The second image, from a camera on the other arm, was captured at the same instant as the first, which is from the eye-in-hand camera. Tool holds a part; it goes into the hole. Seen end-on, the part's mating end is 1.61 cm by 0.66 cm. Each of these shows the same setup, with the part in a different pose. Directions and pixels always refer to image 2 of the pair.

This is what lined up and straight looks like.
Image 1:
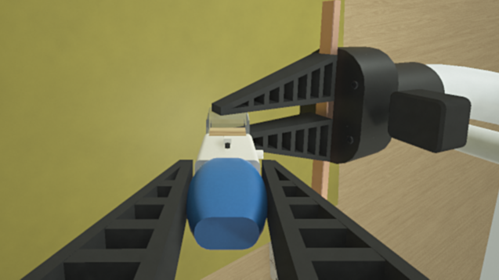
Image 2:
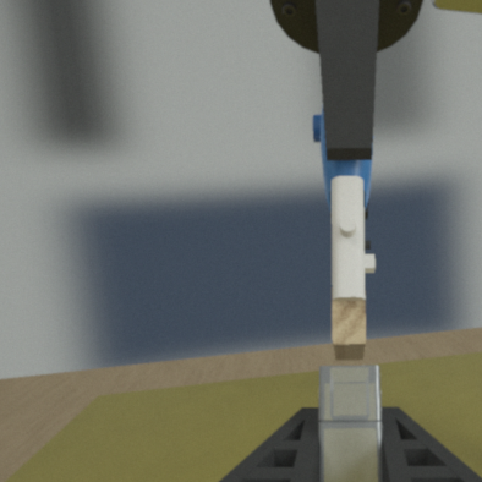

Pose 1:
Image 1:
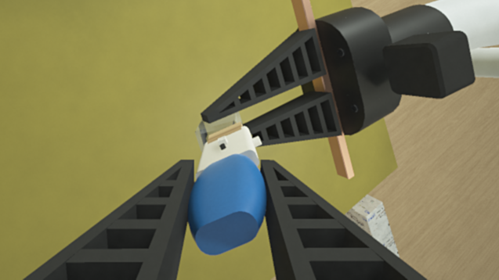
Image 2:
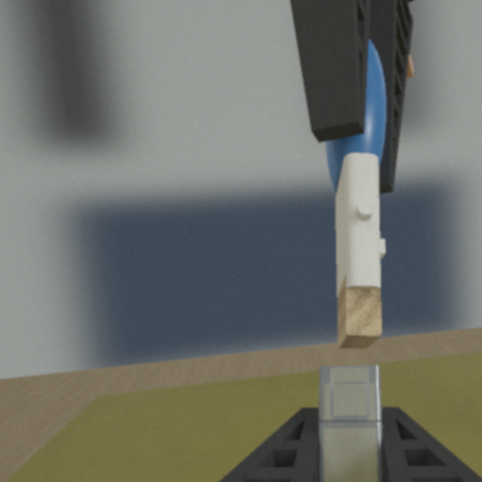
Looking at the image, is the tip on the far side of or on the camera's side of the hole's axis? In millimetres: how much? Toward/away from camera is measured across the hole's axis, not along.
5.7 mm to the camera's side

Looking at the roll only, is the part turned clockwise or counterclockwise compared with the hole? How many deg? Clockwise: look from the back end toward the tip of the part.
7 degrees counterclockwise

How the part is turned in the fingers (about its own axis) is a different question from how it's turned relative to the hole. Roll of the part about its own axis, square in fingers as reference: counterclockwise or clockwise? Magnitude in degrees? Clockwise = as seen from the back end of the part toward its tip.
25 degrees counterclockwise

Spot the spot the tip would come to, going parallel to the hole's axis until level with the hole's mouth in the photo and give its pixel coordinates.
(358, 370)

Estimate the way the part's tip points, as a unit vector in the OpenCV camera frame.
[0.01, 0.95, -0.30]

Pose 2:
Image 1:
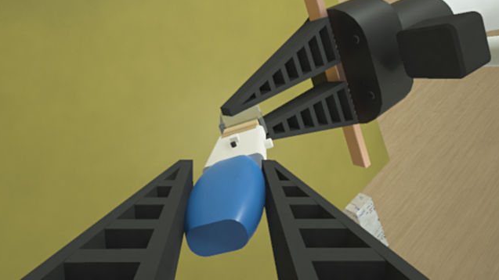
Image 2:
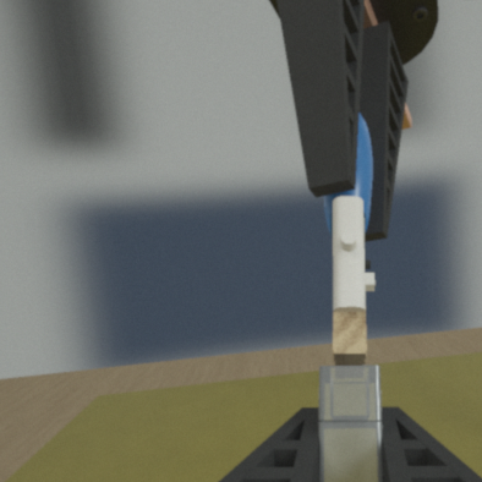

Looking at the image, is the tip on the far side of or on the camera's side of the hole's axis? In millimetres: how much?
0.1 mm to the far side

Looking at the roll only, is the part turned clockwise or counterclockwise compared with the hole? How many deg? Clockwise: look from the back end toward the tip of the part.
1 degree counterclockwise

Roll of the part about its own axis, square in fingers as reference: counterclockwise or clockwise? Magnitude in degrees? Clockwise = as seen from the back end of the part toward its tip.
21 degrees counterclockwise

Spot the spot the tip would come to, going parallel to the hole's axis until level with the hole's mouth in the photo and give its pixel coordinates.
(349, 375)

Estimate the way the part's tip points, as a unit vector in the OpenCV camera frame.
[0.01, 0.87, -0.50]
